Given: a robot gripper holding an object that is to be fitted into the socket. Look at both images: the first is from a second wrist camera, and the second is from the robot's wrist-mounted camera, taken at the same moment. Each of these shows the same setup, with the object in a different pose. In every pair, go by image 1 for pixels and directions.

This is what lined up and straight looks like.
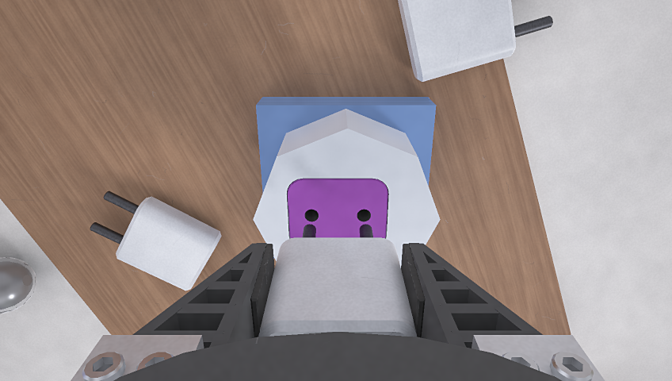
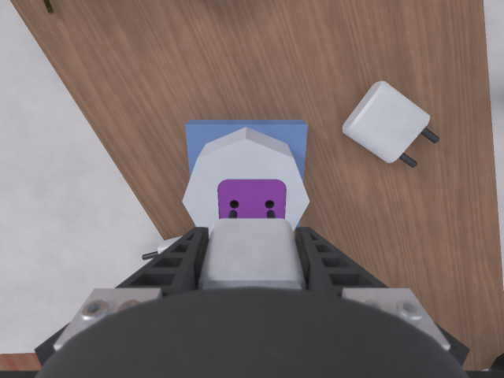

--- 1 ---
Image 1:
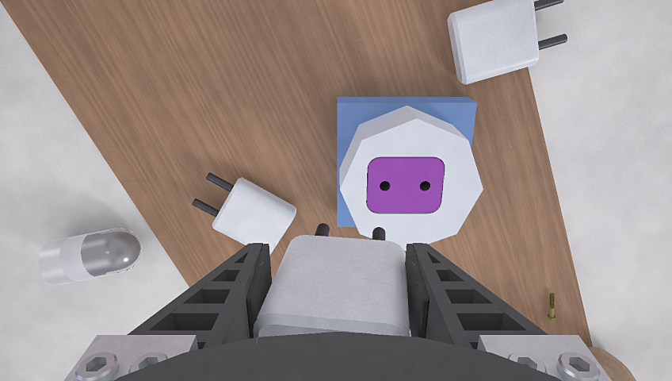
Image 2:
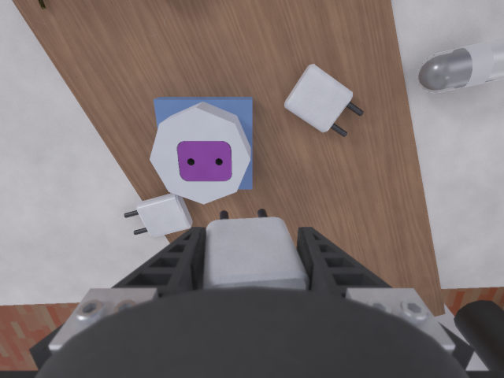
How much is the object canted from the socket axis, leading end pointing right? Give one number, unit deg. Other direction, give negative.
7
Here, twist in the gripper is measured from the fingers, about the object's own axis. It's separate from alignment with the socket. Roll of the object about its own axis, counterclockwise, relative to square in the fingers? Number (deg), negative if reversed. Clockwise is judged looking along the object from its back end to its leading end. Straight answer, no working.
-1
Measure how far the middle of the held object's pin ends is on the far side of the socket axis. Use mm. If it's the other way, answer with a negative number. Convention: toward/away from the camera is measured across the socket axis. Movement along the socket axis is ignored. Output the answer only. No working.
-14
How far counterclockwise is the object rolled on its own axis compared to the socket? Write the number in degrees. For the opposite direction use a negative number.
-1

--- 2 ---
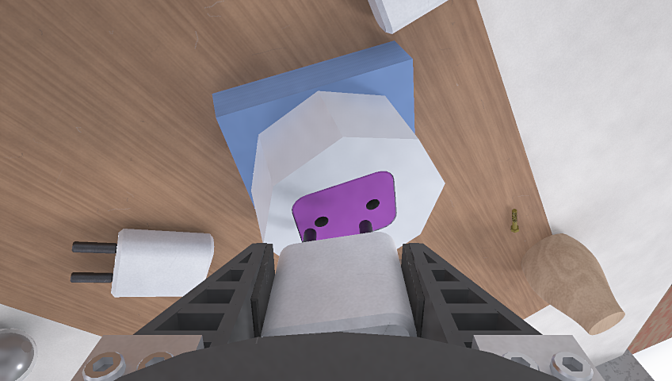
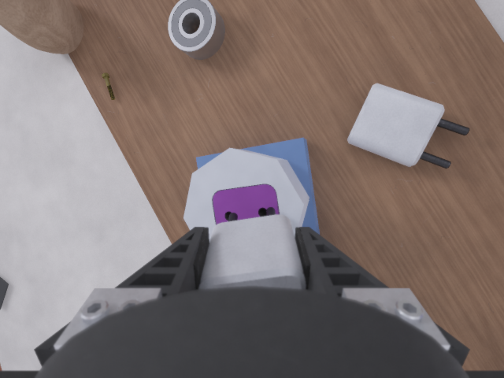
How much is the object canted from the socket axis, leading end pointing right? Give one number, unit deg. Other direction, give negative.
10
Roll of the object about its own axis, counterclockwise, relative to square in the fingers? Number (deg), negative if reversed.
10
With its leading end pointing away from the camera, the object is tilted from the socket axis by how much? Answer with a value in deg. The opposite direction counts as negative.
23
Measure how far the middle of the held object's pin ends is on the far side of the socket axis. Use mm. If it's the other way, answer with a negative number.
0
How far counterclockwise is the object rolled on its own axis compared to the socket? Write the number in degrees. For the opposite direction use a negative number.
-2

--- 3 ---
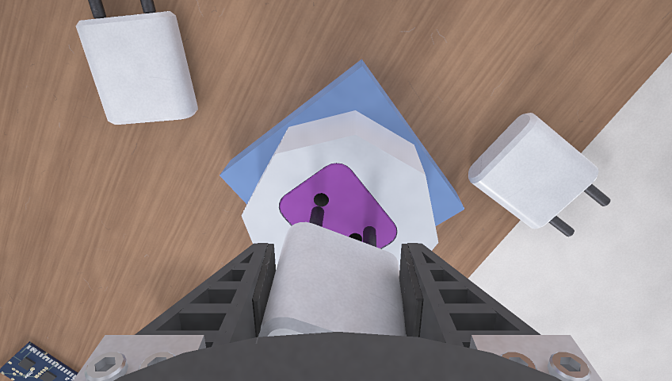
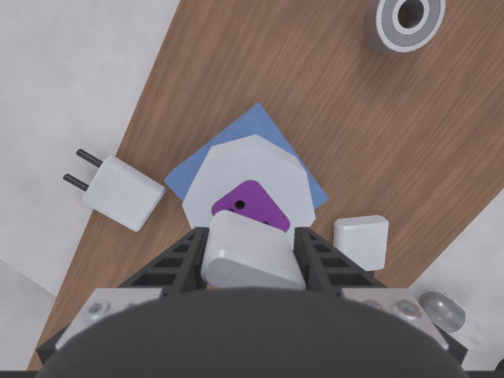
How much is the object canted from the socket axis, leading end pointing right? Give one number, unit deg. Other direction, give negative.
1
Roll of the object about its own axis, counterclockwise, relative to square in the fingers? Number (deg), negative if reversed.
-23
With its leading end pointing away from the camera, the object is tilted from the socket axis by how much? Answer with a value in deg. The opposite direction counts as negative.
-5
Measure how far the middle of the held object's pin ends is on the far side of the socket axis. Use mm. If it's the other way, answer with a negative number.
0
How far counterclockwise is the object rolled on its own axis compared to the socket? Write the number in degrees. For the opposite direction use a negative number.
30

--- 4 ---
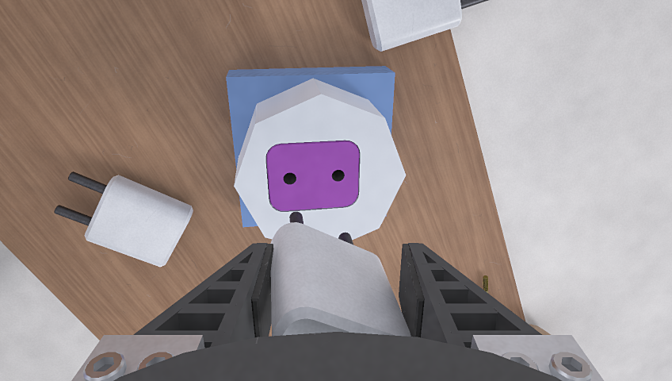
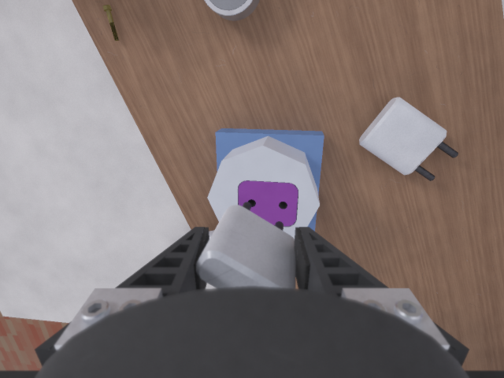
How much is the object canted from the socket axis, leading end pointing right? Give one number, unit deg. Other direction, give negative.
0
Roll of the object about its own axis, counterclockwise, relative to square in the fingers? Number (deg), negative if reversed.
-30
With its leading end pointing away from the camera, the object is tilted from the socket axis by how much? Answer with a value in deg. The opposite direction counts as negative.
0
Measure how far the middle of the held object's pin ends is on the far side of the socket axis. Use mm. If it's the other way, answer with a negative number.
6
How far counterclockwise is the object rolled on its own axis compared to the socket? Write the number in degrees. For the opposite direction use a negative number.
-30
